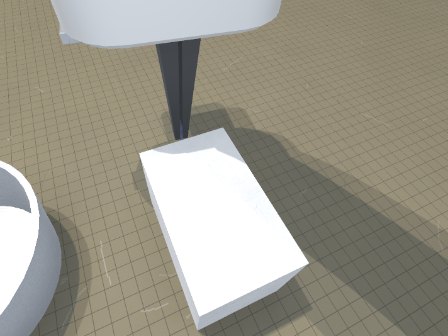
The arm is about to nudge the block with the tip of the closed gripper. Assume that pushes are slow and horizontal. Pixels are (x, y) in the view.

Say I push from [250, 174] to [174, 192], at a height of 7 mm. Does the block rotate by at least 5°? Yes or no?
Yes
